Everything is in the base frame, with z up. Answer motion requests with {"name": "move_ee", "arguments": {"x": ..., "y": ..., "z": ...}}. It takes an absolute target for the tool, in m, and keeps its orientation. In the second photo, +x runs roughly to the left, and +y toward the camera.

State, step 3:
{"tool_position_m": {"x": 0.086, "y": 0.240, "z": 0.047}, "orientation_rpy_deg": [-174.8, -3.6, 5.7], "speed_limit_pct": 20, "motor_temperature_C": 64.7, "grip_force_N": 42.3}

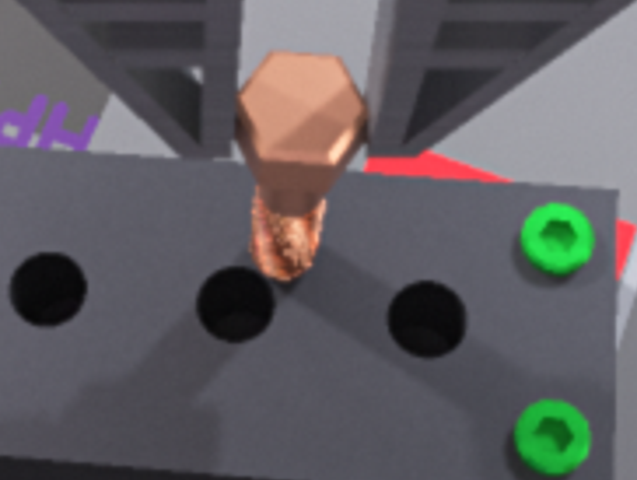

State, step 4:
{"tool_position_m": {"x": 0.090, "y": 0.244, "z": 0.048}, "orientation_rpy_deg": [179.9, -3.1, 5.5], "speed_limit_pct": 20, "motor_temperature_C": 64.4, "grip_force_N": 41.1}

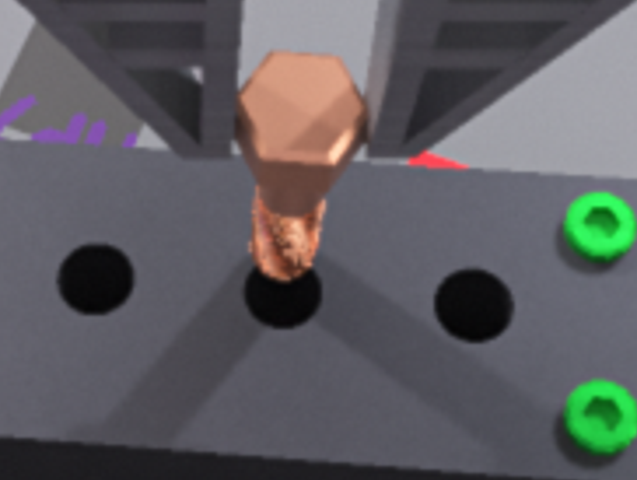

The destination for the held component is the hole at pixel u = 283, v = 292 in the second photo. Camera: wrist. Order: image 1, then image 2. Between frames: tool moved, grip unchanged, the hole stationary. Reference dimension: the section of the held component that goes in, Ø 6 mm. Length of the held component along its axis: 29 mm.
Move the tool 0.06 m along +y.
{"name": "move_ee", "arguments": {"x": 0.090, "y": 0.304, "z": 0.048}}
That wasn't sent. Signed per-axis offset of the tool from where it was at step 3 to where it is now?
{"x": 0.004, "y": 0.004, "z": 0.001}
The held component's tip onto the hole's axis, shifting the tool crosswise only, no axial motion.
{"name": "move_ee", "arguments": {"x": 0.090, "y": 0.247, "z": 0.048}}
